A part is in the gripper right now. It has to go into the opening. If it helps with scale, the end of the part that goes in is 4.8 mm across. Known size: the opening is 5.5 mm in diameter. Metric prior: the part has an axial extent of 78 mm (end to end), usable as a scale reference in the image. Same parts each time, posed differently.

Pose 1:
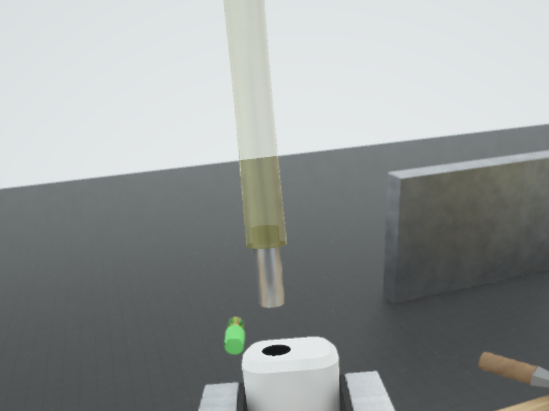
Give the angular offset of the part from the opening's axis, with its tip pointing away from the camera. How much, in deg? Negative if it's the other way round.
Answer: 0
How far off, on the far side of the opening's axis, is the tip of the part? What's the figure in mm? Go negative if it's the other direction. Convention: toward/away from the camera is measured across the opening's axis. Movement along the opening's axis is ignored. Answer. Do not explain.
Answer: 0
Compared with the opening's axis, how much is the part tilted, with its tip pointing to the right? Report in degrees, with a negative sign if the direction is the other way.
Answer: 0
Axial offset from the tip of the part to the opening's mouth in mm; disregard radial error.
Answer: 10 mm

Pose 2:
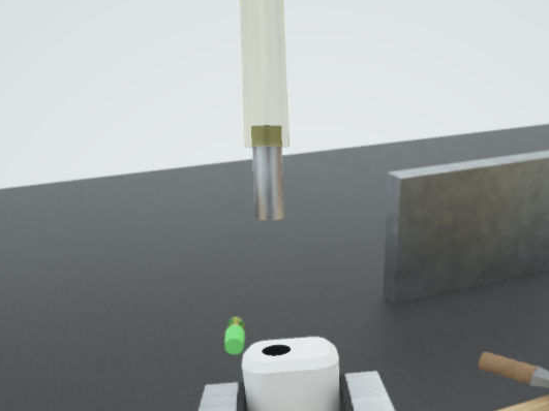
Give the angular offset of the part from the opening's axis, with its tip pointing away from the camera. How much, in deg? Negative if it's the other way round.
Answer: -2
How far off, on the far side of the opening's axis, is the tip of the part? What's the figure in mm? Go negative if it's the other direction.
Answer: -4
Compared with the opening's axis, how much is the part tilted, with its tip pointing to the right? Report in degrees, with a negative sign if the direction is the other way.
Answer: -3
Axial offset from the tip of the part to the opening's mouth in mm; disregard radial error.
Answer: 26 mm

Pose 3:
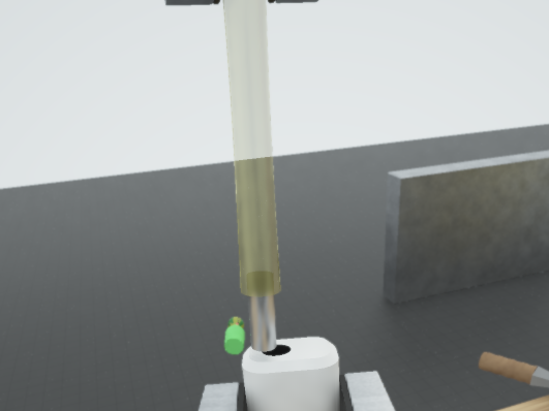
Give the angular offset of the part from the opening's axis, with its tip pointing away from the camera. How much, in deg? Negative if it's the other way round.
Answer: 1
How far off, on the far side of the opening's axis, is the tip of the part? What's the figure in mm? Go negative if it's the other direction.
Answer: -2
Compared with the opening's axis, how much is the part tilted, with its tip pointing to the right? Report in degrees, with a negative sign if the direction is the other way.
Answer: -3
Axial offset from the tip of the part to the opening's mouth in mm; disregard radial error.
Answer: 2 mm

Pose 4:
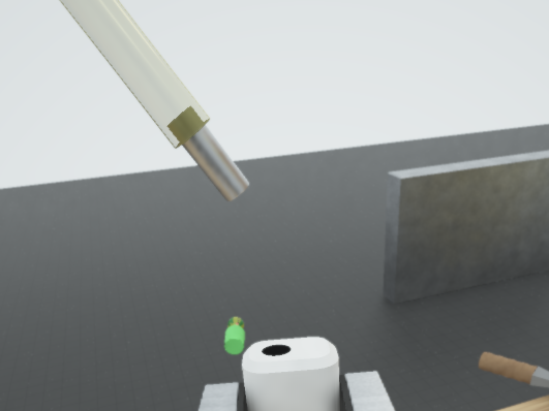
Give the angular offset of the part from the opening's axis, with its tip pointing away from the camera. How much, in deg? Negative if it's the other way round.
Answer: 10
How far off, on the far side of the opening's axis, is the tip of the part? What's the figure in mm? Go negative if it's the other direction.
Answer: -2
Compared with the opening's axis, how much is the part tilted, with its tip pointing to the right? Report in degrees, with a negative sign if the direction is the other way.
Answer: 33
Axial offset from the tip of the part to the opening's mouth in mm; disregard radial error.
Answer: 30 mm

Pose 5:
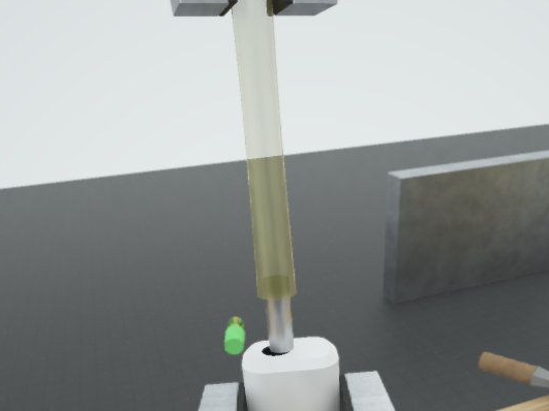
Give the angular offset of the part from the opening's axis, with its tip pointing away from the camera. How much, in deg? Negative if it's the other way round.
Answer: 0
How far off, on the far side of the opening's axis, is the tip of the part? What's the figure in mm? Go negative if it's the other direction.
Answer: 0
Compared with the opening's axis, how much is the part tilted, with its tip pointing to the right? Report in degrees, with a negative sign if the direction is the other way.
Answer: 0
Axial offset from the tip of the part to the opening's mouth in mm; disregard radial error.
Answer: 0 mm
